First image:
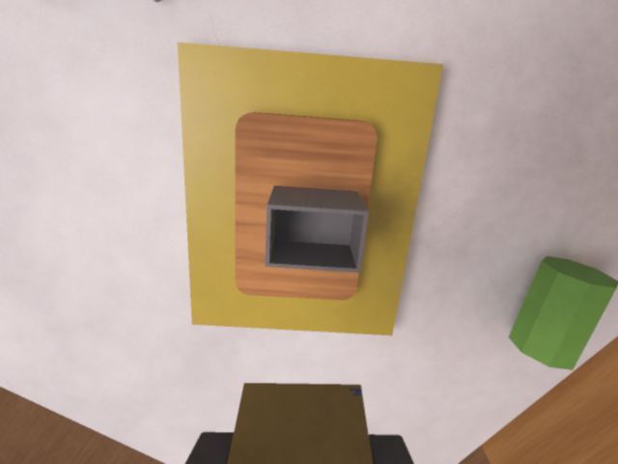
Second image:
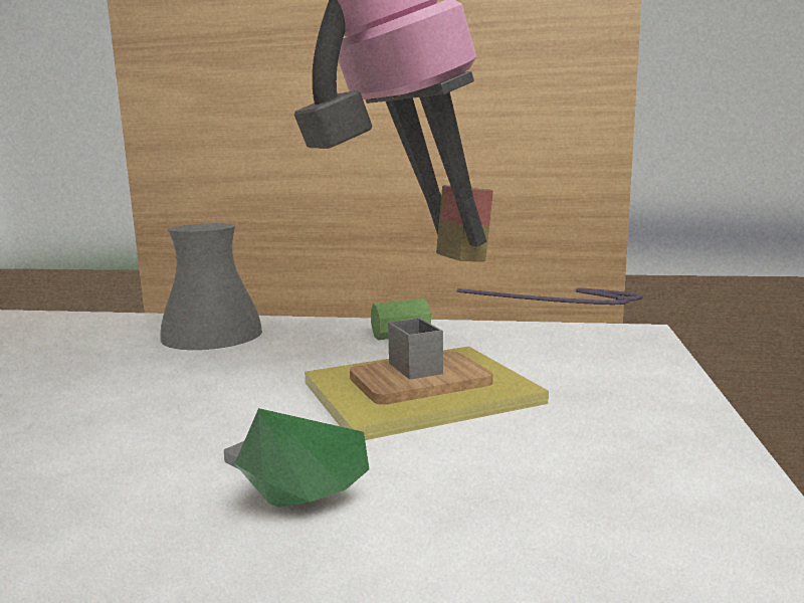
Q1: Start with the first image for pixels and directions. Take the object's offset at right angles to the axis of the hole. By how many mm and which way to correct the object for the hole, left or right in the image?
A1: 5.2 mm right
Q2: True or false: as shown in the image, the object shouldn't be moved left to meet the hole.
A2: True
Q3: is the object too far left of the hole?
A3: yes
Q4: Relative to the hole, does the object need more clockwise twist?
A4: Yes.
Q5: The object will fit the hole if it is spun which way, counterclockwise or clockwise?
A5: clockwise
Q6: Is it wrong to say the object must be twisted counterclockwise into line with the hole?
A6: Yes
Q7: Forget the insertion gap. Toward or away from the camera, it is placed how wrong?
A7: Too far away from the camera
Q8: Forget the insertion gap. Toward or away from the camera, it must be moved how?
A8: Toward the camera
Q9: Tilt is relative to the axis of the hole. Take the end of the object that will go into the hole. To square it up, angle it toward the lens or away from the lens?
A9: Away from the lens
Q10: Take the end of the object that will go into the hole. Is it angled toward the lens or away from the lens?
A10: Toward the lens
